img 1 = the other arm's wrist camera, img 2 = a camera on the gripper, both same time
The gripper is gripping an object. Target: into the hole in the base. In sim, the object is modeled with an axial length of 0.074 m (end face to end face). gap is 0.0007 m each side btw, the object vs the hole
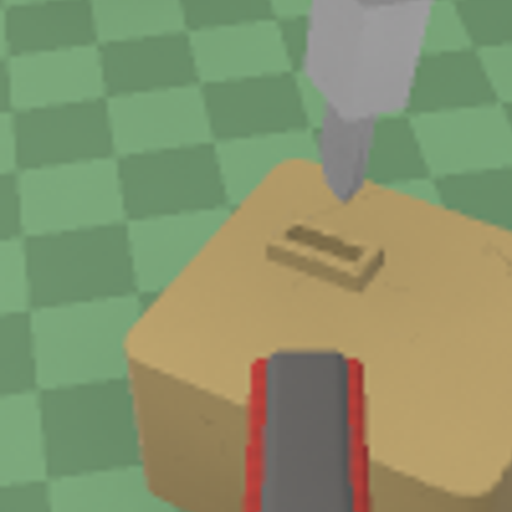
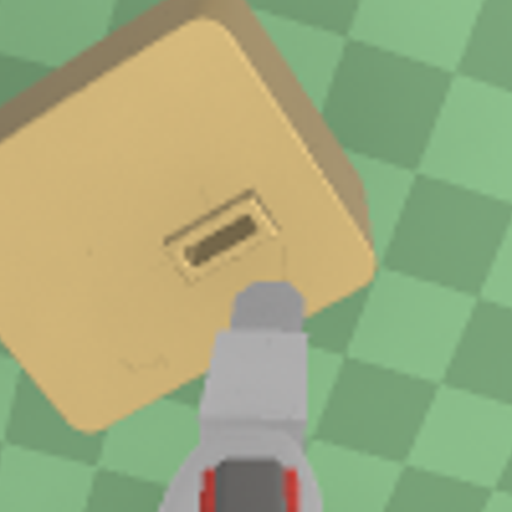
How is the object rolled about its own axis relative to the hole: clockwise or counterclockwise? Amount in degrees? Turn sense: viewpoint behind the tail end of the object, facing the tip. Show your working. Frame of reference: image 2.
Across its tip, its midline runs from (255, 282) to (288, 284)
Matched to the hole, that would run from (258, 290) to (286, 276)
So it's rolled about 32° clockwise
Answer: 32° clockwise

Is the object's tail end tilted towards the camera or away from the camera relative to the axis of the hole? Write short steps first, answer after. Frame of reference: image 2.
Tip at (272, 283)
30 mm back along its center line: (256, 415)
If it were straight, that would be at (270, 388)
The difference has a component of 28.7 px away from the camera
At about 6.99 px/mm, that's 28.7 / 6.99 = 4.1 mm
Its tail end leans asin(4.1 / 30) = 8° that way, so its tip points towards the camera
Answer: Away

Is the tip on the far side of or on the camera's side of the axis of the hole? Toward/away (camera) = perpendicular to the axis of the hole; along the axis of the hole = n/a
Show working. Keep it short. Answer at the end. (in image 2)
Image 2: tip at (272, 283), hole at (220, 242)
Image 1: tip at (335, 192), hole at (324, 242)
Let g be the gap along the axis, d the offset away from image 2's camera, and s the offset to the right in image 2
s ≈ 7.7 mm
In image 2 it looks 5.0 mm out along the axis: 0.4 g + 0.91 d - 0.05 s = 5.0
In image 1 it looks 7.1 mm out along the axis: 0.73 g + 0.28 d + 0.62 s = 7.1
Solving: g = 1.1 mm, d = 5.4 mm
Answer: Far side

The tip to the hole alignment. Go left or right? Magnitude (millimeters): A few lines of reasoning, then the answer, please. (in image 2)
Tip at (272, 283), hole at (220, 242)
Gap along the axis ≈ 1.1 mm
Pushed straight in, it lands at (272, 280)
Its miss has a component of 54.3 px right
Scale that way ≈ 7.05 px/mm
Offset = 54.3 / 7.05 = 7.7 mm
Answer: 7.7 mm left

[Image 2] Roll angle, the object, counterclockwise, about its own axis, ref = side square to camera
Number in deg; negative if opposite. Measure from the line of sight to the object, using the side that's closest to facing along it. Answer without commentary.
6
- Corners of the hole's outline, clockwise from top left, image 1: (295, 222), (365, 248), (354, 261), (284, 235)
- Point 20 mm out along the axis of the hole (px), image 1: (322, 129)
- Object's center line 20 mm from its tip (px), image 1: (356, 80)
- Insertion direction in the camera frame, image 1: [0.02, 0.70, 0.71]
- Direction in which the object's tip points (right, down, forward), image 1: [-0.12, 0.71, 0.69]
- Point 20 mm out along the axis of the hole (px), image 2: (213, 305)
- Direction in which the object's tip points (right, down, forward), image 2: [0.08, -0.68, 0.73]
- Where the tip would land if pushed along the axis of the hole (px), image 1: (335, 198)

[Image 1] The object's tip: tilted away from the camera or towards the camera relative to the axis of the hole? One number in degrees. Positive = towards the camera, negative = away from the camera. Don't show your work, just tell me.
1

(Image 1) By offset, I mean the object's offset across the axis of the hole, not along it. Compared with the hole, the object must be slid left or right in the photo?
Left
